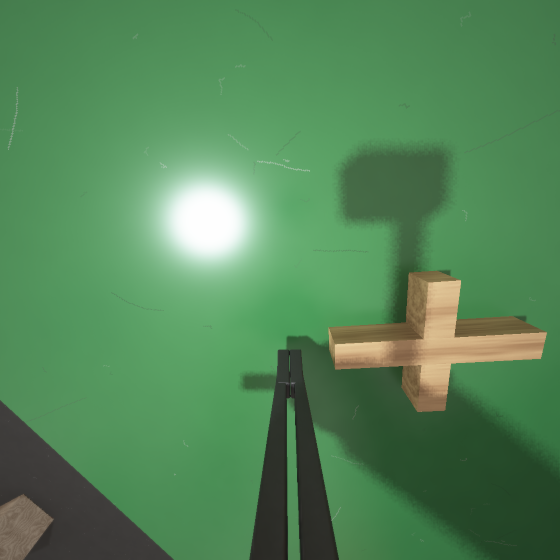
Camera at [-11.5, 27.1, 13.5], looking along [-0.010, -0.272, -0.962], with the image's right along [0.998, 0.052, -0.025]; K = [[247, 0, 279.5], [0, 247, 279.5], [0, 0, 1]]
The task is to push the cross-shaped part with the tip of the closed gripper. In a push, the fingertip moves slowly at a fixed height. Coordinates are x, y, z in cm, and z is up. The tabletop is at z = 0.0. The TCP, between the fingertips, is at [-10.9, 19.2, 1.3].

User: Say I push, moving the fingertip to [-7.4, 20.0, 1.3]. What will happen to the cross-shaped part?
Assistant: It slides along with almost no turn.
